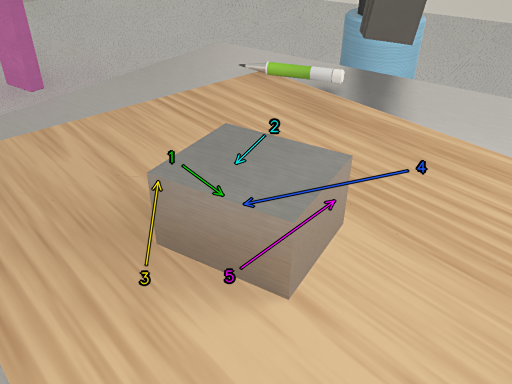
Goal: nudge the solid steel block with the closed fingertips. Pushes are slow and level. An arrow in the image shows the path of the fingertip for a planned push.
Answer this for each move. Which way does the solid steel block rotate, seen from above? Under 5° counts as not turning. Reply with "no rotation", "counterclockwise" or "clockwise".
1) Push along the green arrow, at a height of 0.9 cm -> no rotation
